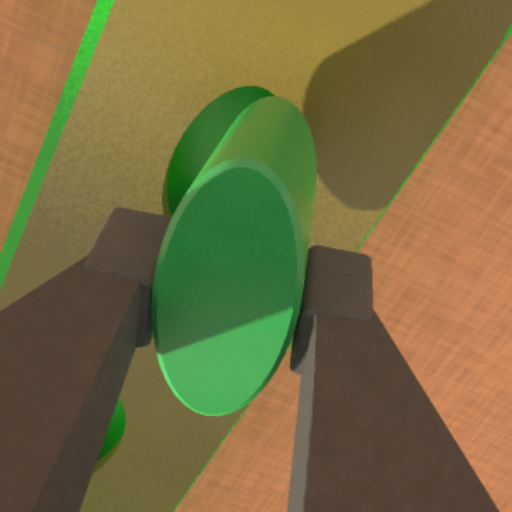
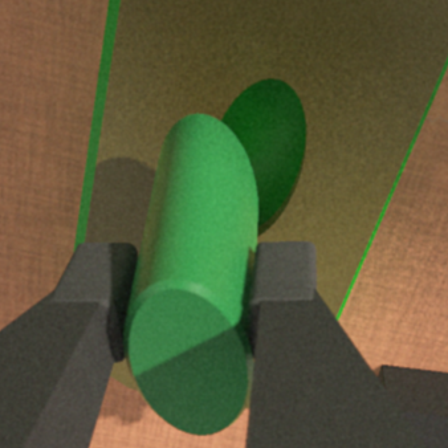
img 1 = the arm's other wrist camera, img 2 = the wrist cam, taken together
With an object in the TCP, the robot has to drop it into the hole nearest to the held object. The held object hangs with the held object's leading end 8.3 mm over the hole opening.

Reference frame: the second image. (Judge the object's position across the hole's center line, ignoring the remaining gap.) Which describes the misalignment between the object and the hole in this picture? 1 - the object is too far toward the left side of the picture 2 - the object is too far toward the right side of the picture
1
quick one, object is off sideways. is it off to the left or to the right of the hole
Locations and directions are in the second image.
to the left
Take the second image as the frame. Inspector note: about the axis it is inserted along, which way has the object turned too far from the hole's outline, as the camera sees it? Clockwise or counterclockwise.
counterclockwise
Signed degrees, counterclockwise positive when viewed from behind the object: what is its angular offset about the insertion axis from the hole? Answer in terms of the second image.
+18
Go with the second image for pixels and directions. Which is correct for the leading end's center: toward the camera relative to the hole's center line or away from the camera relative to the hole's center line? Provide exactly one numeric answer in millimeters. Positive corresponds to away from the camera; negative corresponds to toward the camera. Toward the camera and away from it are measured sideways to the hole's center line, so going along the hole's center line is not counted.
+3.0
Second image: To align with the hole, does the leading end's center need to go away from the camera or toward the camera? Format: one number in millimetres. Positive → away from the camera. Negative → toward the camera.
-3.0
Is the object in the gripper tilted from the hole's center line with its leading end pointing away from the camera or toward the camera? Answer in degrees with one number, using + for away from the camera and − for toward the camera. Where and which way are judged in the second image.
-10
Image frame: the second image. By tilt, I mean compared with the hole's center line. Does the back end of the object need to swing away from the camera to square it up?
No
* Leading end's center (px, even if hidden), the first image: (261, 197)
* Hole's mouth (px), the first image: (222, 171)
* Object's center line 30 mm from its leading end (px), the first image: (233, 277)
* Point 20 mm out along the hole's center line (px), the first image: (201, 236)
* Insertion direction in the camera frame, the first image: [-0.01, -0.57, 0.82]
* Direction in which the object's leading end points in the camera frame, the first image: [-0.02, -0.41, 0.91]
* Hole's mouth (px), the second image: (254, 166)
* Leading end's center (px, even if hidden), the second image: (208, 195)
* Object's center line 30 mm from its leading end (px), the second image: (194, 335)
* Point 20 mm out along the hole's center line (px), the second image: (246, 223)
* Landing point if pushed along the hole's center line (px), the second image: (214, 173)
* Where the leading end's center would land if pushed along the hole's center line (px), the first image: (267, 173)
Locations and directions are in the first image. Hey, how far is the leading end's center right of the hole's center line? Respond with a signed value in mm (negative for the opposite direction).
+6.8
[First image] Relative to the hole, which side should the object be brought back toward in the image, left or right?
Left
